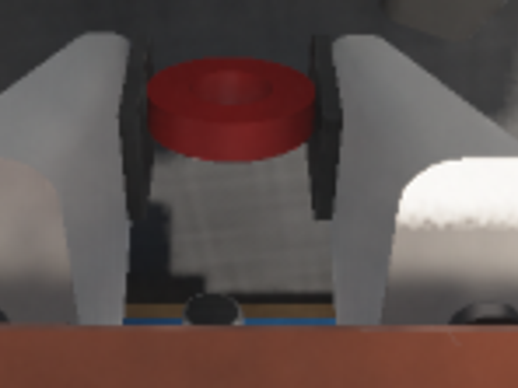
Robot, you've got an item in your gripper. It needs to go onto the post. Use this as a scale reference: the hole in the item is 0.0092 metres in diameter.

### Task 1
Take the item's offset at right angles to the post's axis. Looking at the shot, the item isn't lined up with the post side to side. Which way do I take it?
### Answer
Left
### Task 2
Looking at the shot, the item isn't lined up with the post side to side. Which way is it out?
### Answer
Right
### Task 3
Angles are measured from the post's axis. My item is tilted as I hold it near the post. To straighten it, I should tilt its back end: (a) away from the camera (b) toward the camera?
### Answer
b
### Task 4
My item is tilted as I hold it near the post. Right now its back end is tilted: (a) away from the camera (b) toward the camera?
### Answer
a
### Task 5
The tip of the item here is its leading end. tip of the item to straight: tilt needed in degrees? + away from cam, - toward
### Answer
+11°
